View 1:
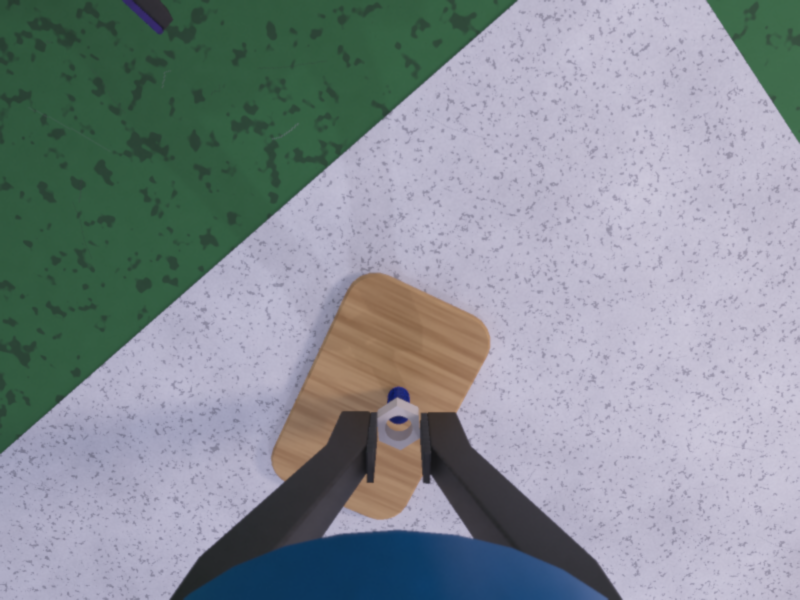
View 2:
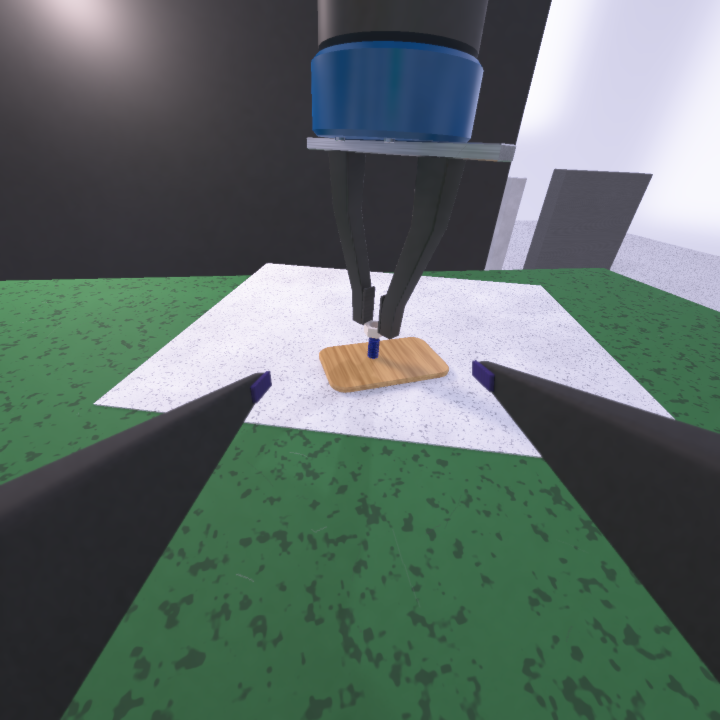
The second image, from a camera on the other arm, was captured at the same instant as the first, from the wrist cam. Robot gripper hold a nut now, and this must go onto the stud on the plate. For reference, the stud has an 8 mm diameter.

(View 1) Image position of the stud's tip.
x=398, y=413
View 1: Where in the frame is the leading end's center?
x=398, y=418
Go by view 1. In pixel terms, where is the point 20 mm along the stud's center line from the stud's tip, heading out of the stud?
x=398, y=442
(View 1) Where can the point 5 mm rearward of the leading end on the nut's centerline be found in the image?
x=398, y=425
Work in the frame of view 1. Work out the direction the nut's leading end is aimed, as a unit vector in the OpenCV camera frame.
[0.01, -0.24, 0.97]
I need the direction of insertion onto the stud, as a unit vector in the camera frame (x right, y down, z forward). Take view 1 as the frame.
[0.00, -0.24, 0.97]
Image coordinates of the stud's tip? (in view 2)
x=374, y=338
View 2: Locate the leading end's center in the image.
x=374, y=333
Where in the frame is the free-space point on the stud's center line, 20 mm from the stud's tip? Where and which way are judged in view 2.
x=376, y=312
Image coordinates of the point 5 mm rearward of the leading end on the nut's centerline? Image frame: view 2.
x=374, y=327
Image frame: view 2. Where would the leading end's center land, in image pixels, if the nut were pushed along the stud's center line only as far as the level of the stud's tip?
x=374, y=338
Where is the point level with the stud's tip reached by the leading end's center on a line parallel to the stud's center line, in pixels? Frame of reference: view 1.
x=398, y=413
